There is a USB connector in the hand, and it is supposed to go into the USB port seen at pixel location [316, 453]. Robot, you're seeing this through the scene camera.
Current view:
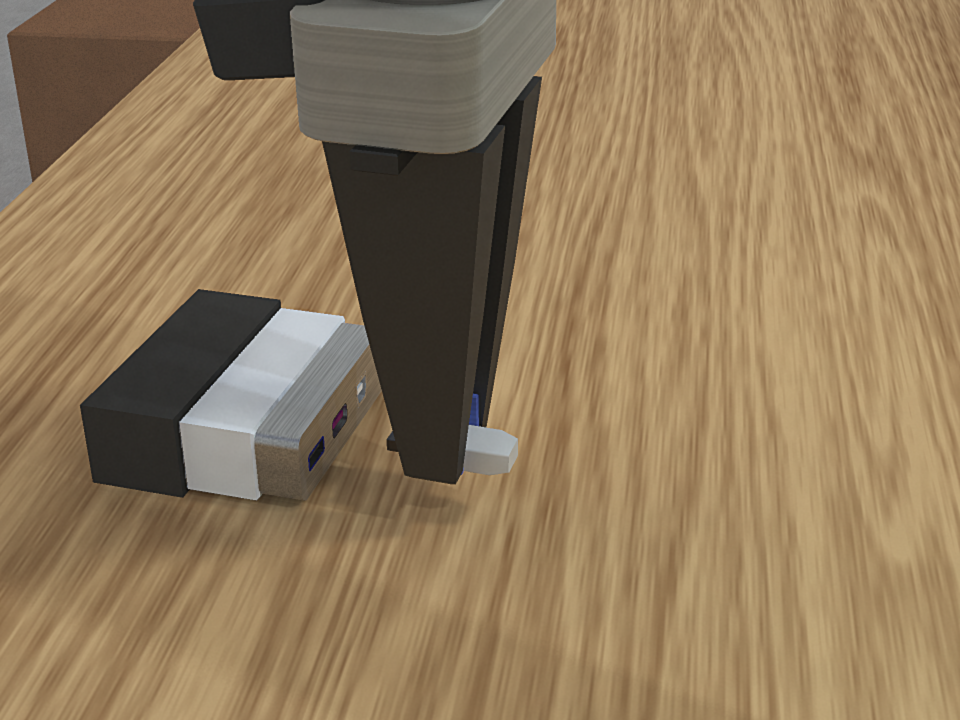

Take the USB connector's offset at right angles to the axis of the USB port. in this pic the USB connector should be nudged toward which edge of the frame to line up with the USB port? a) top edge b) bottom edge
b
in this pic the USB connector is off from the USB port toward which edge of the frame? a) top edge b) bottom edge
a
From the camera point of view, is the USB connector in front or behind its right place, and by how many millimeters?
In front, 4.0 mm
